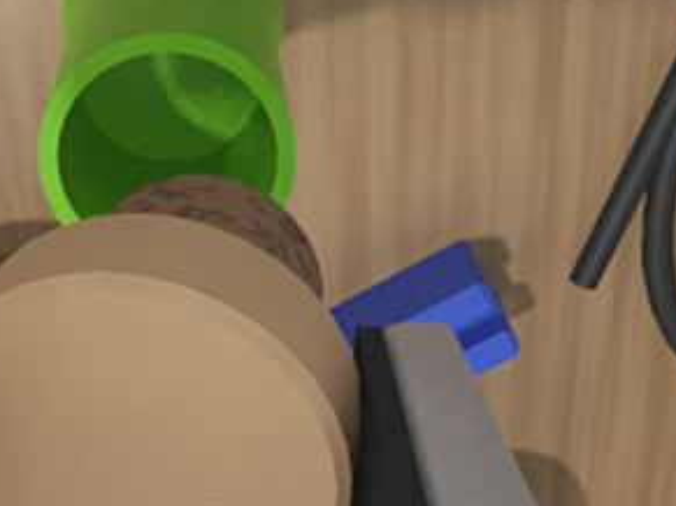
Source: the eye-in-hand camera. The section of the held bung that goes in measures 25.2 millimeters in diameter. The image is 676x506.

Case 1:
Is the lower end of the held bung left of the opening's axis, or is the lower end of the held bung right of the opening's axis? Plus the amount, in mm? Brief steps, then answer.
Leading end at [205, 285], opening at [167, 161]
Gap along the axis ≈ 27.6 mm
Pushed straight in, it lands at [202, 175]
Its miss has a component of 34.8 px right
Scale that way ≈ 8.47 px/mm
Offset = 34.8 / 8.47 = 4.1 mm
Answer: 4.1 mm right
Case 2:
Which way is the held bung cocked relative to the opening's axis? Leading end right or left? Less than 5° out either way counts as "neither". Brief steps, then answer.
Leading end at [205, 285]
30 mm back along its center line: [134, 457]
If it were straight, that would be at [210, 460]
The difference has a component of 75.6 px left
At about 12.38 px/mm, that's 75.6 / 12.38 = 6.1 mm
Its back end leans asin(6.1 / 30) = 12° that way, so its leading end points right
Answer: right
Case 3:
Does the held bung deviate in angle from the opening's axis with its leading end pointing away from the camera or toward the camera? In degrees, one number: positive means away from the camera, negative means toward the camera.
0
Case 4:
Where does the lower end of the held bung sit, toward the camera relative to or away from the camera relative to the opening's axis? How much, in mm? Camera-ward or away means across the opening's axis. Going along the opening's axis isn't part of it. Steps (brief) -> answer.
Leading end at [205, 285], opening at [167, 161]
Gap along the axis ≈ 27.6 mm
Pushed straight in, it lands at [202, 175]
Its miss has a component of 13.6 px away from the camera
Scale that way ≈ 7.96 px/mm
Offset = 13.6 / 7.96 = 1.7 mm
Answer: 1.7 mm away
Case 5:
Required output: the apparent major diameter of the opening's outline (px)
221
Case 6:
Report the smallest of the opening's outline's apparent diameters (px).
207
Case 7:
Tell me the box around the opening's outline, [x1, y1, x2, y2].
[57, 52, 277, 260]
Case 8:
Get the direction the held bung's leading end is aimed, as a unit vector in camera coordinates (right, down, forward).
[0.20, -0.56, 0.81]
